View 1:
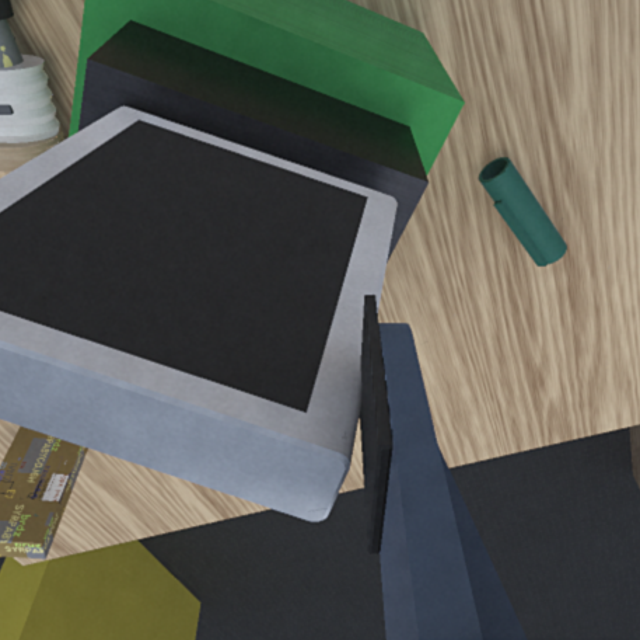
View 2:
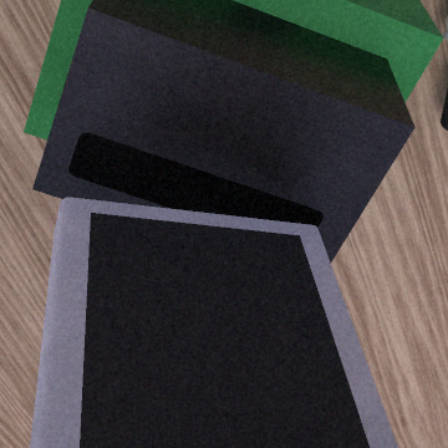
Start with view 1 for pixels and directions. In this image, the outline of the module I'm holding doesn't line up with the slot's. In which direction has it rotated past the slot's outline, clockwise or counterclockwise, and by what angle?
Counterclockwise, 5°.

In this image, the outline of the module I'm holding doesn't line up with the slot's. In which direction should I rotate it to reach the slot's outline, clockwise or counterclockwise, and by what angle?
Clockwise, 5°.

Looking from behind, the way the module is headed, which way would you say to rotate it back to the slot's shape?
Clockwise.

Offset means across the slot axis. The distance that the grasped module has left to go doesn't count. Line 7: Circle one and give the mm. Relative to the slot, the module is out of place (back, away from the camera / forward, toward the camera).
Forward, toward the camera, 5.3 mm

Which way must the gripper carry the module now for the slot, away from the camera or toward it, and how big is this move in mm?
Away from the camera, 5.3 mm.

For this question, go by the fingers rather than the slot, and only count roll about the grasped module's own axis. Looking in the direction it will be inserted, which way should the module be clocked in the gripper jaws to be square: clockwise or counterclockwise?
Counterclockwise

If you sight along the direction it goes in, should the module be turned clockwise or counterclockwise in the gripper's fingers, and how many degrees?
Counterclockwise, 16 degrees

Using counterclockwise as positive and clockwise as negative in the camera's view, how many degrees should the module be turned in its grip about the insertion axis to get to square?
+16°

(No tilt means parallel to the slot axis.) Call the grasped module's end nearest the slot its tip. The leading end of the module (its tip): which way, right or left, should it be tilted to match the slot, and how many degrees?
Left, 11°

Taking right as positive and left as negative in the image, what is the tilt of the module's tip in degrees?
11°

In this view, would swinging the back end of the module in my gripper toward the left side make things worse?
Yes
